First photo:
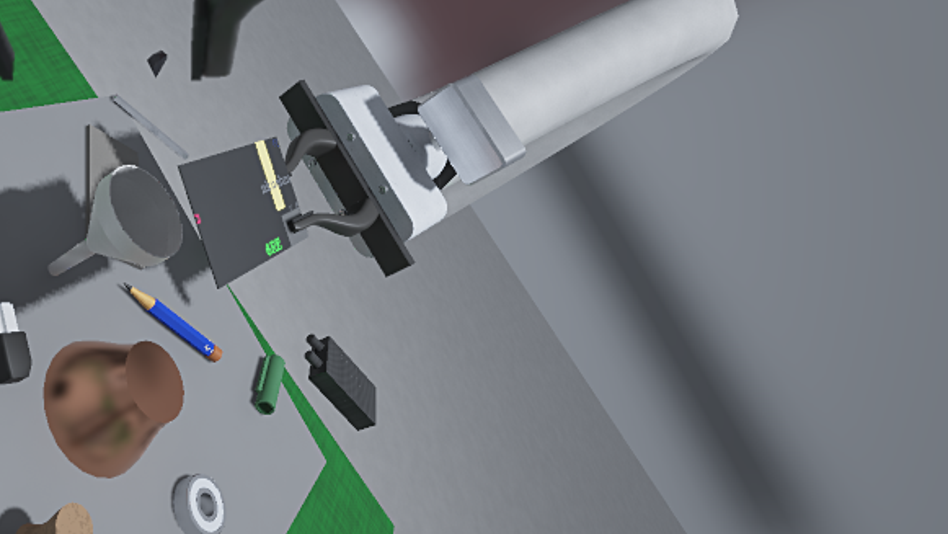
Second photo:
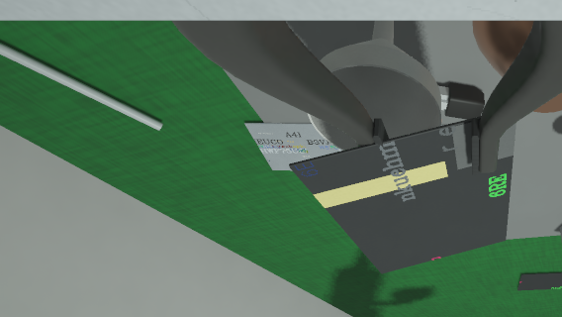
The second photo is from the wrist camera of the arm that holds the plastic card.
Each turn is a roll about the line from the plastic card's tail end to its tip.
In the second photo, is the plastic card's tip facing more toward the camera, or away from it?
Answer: Away

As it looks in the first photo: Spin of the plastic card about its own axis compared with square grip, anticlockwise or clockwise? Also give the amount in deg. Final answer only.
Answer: Clockwise, 15°

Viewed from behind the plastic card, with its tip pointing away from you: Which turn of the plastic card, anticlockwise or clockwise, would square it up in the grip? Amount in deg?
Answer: Clockwise, 15°

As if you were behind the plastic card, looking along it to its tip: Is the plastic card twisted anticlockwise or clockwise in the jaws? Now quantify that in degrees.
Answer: Anticlockwise, 15°

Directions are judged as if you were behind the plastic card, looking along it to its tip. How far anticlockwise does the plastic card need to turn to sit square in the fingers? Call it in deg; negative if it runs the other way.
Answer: -15
